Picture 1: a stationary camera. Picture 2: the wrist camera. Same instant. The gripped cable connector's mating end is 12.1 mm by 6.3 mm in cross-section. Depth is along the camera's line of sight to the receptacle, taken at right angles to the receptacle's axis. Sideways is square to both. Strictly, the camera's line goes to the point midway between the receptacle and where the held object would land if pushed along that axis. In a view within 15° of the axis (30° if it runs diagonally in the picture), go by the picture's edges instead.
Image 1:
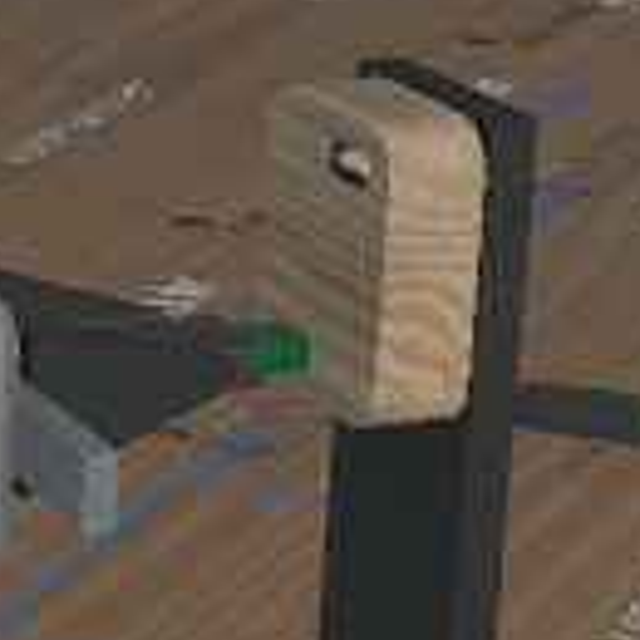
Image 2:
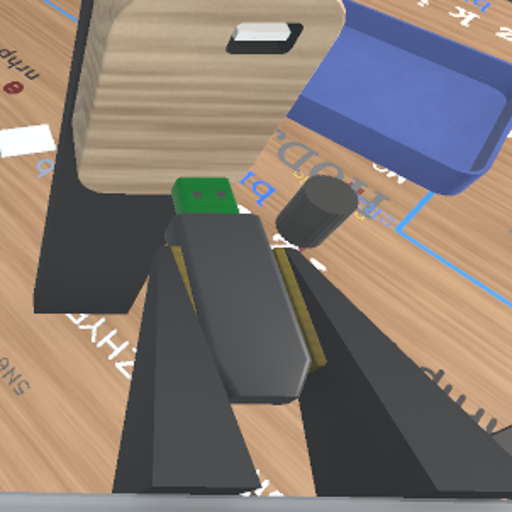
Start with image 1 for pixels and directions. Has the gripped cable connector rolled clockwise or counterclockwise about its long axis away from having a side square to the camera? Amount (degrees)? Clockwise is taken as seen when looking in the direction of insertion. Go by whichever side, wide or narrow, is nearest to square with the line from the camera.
Can't tell exactly from this view: somewhere between 41 degrees clockwise and 8 degrees clockwise. I'd look again from closer, or from another side.
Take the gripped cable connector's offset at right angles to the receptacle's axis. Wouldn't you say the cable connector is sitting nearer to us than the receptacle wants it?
No
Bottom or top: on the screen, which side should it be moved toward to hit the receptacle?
top
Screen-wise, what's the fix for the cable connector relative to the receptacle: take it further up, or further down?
Take it further up on the screen.
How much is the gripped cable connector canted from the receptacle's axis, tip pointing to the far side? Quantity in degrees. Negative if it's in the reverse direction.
0
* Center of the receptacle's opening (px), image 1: [349, 164]
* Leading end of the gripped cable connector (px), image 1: [294, 344]
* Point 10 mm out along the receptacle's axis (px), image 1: [299, 168]
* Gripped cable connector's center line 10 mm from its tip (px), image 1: [244, 349]
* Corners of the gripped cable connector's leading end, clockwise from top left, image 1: [278, 317], [312, 339], [310, 372], [276, 350]
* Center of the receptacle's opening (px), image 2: [263, 38]
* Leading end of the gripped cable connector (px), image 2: [199, 185]
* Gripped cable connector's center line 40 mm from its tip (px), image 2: [247, 351]
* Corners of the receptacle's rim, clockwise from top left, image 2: [237, 22], [306, 23], [288, 54], [223, 53]
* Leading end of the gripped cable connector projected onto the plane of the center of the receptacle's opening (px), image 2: [192, 160]
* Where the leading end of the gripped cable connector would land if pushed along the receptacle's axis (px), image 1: [331, 341]
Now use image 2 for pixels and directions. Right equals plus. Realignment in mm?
20.4 mm
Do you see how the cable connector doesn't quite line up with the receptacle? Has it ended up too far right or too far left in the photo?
It's ended up too far left.
